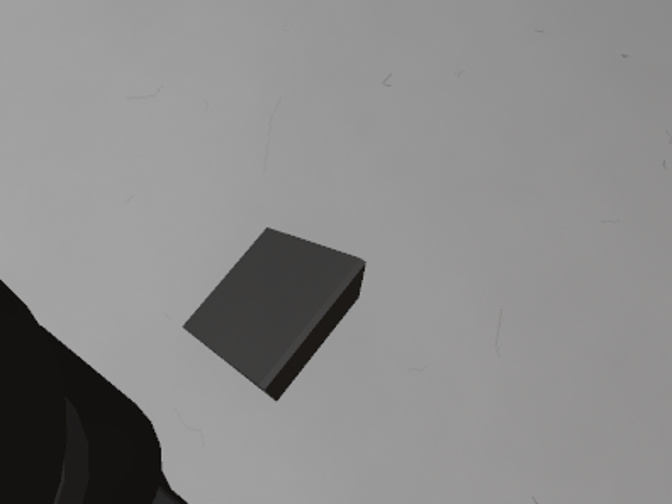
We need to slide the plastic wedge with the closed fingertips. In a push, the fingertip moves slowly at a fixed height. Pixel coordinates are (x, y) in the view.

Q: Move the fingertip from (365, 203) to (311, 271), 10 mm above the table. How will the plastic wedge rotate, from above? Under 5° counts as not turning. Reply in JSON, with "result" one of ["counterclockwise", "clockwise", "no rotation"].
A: {"result": "no rotation"}
